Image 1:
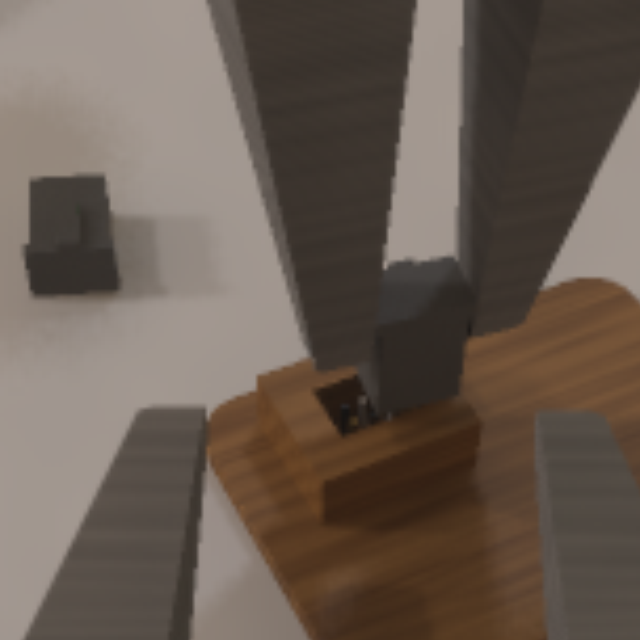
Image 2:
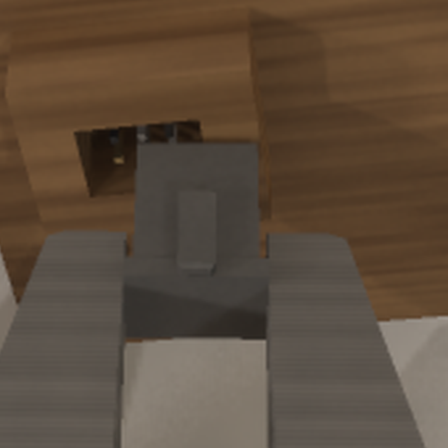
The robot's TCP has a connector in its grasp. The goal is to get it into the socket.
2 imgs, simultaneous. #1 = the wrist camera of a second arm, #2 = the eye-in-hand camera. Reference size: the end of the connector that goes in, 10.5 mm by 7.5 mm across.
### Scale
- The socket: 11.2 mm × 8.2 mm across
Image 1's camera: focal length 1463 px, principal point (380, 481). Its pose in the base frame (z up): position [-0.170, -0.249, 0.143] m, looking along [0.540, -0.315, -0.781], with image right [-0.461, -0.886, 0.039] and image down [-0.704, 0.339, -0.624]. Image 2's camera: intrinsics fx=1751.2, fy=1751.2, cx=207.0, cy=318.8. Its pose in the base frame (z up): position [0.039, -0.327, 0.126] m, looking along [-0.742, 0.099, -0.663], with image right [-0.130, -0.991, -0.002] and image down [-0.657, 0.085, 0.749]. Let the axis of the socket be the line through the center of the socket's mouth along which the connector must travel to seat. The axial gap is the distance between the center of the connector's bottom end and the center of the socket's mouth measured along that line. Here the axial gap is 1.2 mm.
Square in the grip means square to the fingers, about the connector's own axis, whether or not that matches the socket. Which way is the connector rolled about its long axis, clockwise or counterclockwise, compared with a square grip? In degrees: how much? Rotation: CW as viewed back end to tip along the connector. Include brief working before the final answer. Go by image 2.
Across its tip, its midline runs from (138, 171) to (255, 172)
Square in the fingers, that would run from (138, 171) to (255, 172)
So it's rolled about 0°
So: 0°
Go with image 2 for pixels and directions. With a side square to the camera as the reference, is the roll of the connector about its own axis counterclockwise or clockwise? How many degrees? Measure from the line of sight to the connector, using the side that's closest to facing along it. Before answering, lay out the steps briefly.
Across its tip, its midline runs from (138, 171) to (255, 172)
Square to the camera, that would run from (138, 171) to (255, 172)
So it's rolled about 0°
So: 0°
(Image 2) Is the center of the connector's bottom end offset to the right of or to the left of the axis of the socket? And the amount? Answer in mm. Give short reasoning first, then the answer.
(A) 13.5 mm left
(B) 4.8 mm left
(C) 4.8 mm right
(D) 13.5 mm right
Tip at (197, 171), socket at (143, 159)
Gap along the axis ≈ 1.2 mm
Pushed straight in, it lands at (197, 162)
Its miss has a component of 53.8 px right
Scale that way ≈ 11.16 px/mm
Offset = 53.8 / 11.16 = 4.8 mm
So: C
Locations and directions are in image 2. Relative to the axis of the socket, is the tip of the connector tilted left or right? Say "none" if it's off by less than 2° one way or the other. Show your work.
Tip at (197, 171)
10 mm back along its center line: (196, 254)
If it were straight, that would be at (196, 252)
The difference has a component of 0.0 px right
At about 11.69 px/mm, that's 0.0 / 11.69 = 0.0 mm
Its back end leans asin(0.0 / 10) = 0° that way
So: none
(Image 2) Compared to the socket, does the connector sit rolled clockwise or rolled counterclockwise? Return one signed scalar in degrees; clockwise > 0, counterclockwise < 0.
+8
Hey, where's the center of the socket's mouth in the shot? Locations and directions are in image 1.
(368, 398)
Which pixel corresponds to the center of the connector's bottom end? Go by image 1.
(407, 384)
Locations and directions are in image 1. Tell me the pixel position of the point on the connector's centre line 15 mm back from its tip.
(415, 296)
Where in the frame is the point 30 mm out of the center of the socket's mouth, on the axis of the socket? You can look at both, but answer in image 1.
(377, 207)
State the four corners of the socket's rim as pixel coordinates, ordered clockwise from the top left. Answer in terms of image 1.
(311, 390), (393, 361), (425, 406), (342, 437)
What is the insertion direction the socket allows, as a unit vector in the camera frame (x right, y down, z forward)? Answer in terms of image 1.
[-0.04, 0.62, 0.78]
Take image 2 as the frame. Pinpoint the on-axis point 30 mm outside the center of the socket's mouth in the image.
(133, 423)
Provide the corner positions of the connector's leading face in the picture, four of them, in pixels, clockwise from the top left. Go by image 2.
(137, 140), (257, 141), (254, 201), (139, 200)
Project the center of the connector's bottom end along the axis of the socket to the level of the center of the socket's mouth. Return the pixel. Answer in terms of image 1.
(406, 391)
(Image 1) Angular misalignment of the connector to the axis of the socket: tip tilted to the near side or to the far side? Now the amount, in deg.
far side, 1°
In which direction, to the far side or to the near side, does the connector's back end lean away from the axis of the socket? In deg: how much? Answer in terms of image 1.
near side, 1°
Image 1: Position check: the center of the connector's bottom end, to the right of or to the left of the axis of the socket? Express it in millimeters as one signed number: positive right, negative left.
+4.6
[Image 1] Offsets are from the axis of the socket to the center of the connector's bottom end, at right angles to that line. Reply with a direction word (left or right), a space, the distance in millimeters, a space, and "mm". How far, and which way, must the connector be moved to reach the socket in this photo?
left 4.6 mm
